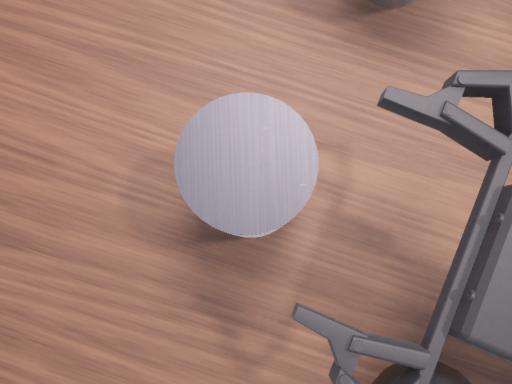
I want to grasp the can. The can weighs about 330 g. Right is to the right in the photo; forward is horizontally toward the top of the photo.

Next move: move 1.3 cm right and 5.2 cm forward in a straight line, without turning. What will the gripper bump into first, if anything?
Nothing
